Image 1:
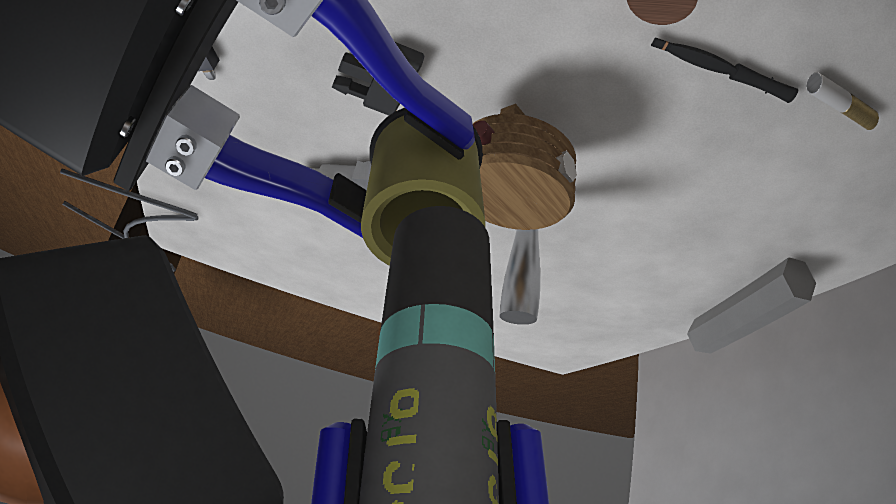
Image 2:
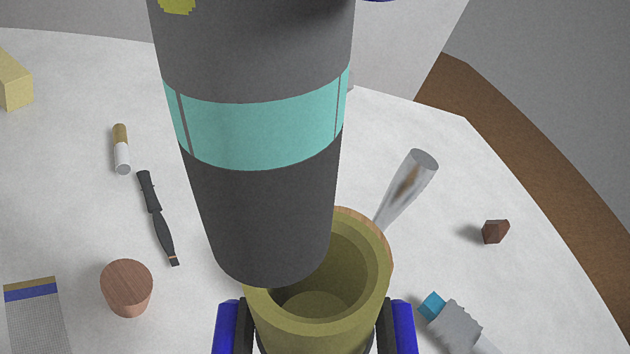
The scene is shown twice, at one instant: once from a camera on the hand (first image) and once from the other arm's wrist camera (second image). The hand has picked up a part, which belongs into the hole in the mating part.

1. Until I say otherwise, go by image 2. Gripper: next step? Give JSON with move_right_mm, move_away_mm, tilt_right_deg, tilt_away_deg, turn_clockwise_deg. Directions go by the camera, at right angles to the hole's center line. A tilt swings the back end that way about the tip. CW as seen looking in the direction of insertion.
{"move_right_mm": 8.1, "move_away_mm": 0.3, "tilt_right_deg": -2, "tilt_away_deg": 2, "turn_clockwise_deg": 0}
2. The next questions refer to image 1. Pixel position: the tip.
[441, 242]
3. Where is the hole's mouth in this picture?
[423, 230]
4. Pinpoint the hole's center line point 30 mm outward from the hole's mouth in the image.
[420, 328]
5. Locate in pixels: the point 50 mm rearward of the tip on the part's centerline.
[431, 459]
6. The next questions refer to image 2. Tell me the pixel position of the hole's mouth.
[315, 265]
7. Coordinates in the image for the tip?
[270, 236]
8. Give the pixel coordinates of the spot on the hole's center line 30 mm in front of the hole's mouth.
[316, 151]
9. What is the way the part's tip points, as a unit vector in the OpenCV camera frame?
[-0.04, 0.70, 0.71]
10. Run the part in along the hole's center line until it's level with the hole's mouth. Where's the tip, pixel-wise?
[275, 269]
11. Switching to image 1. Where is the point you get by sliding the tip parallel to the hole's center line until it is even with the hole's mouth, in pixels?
[441, 209]
